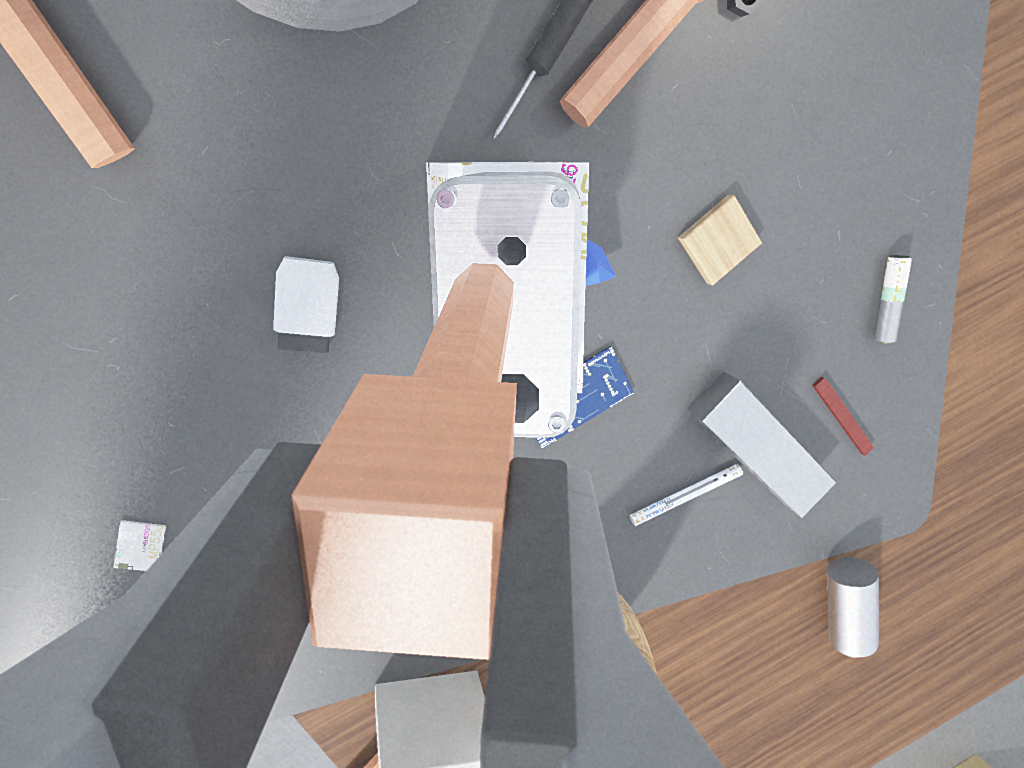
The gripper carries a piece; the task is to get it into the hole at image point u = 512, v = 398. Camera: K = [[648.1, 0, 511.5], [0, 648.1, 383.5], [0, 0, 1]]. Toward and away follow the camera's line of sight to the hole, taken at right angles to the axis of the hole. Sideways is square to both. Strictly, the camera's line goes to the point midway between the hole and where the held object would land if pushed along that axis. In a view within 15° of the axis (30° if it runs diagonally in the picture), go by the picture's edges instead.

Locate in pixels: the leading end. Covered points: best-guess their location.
(484, 292)
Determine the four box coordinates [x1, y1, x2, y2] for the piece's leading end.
[455, 263, 513, 320]
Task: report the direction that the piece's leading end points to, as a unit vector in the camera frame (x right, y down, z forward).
[0.05, -0.45, 0.89]
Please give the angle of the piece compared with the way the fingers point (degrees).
0 degrees
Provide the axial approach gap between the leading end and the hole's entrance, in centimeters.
1.4 cm
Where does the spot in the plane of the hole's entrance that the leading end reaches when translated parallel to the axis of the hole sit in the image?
(490, 281)
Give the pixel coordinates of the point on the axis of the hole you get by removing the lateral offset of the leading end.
(508, 417)
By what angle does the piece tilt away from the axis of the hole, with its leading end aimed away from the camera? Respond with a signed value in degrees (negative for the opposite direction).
-6
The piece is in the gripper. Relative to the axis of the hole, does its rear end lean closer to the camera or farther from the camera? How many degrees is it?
farther, 6 degrees
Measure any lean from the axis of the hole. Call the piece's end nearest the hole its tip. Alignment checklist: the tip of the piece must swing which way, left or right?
right
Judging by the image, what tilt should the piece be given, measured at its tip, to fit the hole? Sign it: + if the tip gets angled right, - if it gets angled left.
4°
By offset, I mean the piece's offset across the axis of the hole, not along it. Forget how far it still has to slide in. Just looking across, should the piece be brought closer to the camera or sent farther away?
farther away
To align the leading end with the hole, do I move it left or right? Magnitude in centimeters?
right, 1.7 cm
